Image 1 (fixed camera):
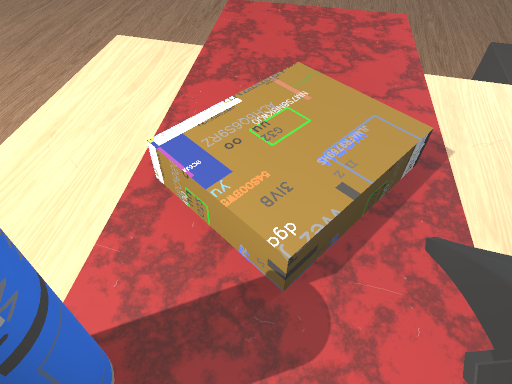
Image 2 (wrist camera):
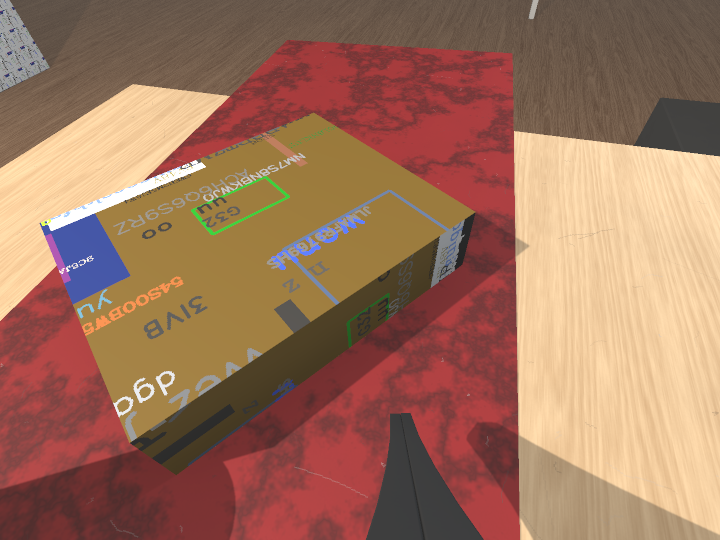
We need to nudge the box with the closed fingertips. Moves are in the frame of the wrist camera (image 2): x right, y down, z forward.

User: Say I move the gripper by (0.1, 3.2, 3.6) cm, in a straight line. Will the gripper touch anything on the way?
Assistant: Yes

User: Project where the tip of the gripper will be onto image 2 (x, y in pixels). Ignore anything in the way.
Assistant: (394, 462)
